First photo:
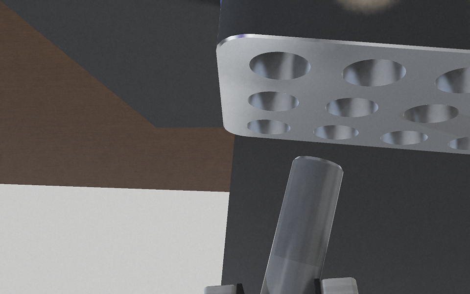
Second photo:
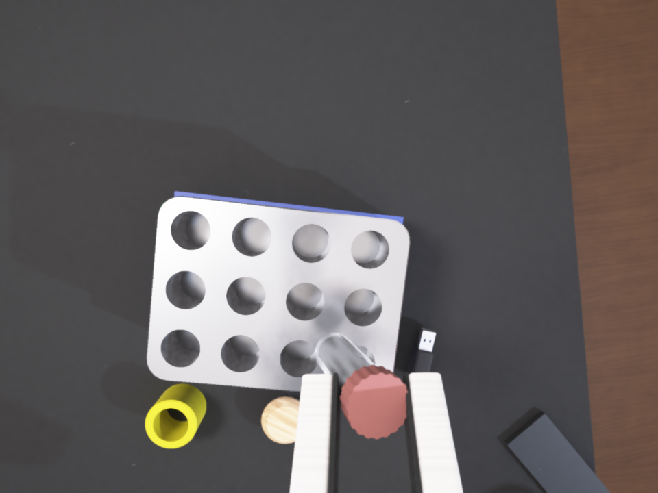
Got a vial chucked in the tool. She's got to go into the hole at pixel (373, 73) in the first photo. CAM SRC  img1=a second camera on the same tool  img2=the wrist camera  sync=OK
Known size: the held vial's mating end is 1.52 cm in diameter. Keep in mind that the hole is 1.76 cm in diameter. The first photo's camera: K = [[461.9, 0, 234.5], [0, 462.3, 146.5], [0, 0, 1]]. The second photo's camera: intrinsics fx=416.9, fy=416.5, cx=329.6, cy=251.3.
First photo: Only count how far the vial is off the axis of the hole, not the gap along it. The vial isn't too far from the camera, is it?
Yes, it is.
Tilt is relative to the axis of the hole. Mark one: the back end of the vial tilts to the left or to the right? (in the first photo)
left
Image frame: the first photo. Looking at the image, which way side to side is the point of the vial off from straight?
Right
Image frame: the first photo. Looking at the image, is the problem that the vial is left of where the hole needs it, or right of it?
It's left of it.
